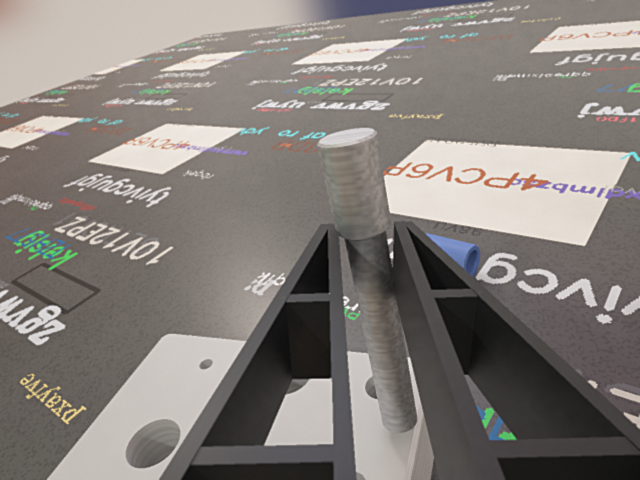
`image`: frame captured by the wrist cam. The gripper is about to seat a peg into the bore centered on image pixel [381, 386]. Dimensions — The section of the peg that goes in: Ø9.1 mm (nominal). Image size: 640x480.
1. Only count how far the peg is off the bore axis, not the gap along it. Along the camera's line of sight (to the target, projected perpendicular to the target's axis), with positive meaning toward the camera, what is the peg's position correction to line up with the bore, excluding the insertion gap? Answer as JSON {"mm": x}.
{"mm": -14.3}
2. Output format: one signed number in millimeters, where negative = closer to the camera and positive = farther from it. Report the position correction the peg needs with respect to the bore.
14.3
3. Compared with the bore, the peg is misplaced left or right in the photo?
Right
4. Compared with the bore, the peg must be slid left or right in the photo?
Left
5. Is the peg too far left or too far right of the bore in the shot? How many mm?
Right, 3.2 mm
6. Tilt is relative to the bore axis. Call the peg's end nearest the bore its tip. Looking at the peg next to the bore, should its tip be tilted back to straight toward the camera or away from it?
Its tip should be tilted back away from the camera.
